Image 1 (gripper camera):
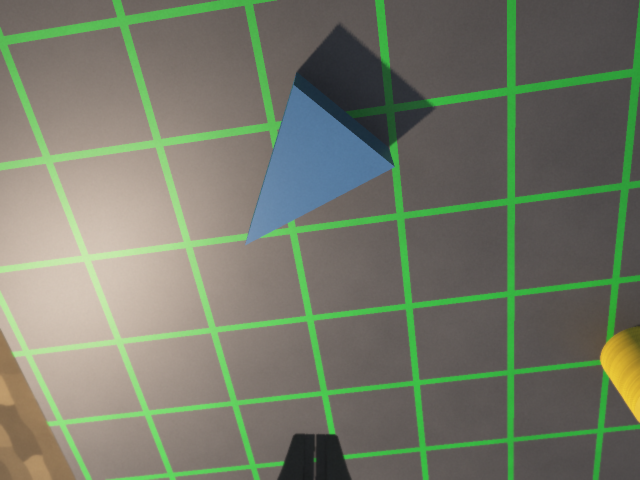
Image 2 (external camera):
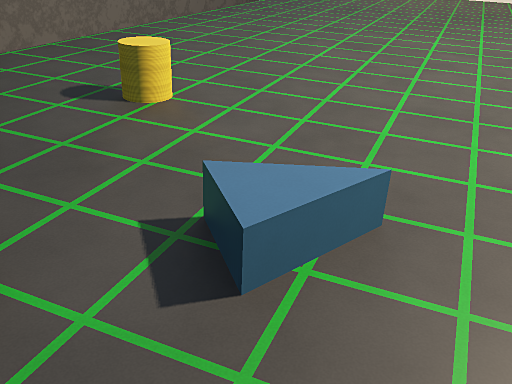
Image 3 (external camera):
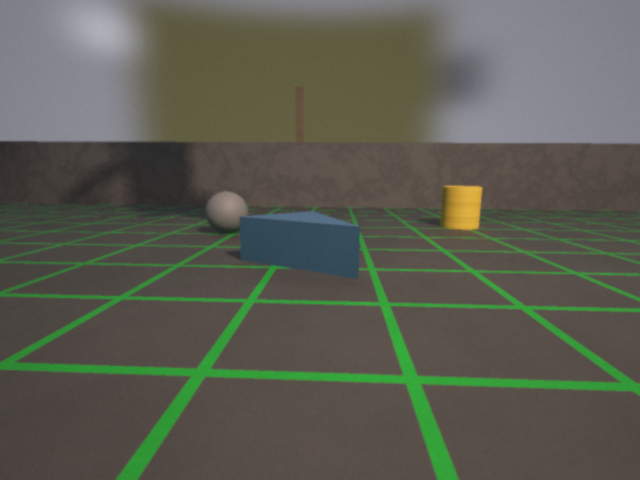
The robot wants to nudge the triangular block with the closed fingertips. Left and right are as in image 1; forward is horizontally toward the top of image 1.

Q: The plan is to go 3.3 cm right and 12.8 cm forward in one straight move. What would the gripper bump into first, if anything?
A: Nothing
